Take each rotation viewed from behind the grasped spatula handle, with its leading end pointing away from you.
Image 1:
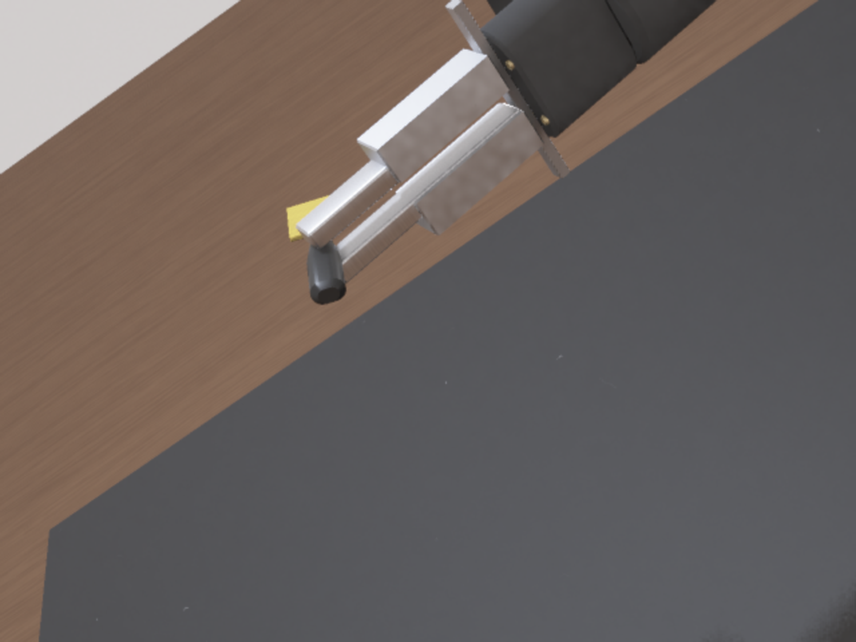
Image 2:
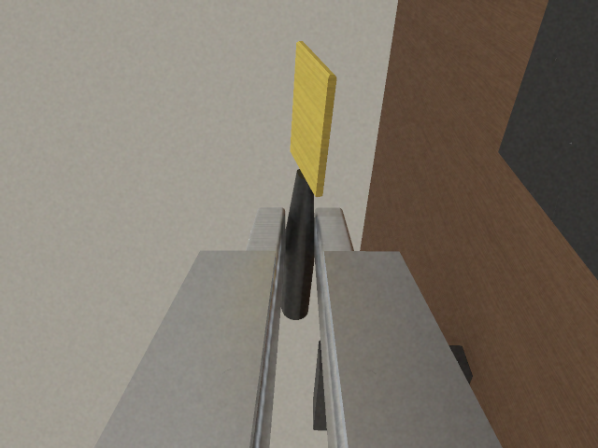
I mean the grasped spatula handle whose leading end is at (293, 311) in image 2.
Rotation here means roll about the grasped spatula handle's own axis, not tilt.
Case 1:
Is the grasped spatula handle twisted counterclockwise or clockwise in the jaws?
counterclockwise

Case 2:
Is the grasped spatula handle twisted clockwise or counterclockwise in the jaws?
counterclockwise
